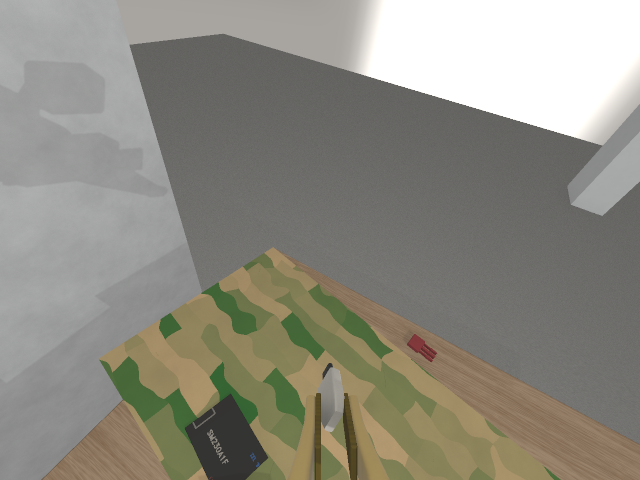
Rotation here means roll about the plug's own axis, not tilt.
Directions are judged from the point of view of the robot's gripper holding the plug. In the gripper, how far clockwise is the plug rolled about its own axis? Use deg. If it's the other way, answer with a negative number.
27

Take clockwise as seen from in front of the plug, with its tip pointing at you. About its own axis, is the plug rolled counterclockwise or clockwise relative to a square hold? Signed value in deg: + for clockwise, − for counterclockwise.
-27

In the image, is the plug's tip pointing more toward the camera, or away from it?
Away

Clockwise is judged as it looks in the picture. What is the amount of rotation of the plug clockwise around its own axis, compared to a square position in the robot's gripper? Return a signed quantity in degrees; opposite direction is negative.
27

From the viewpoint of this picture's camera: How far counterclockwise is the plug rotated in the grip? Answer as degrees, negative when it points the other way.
-27
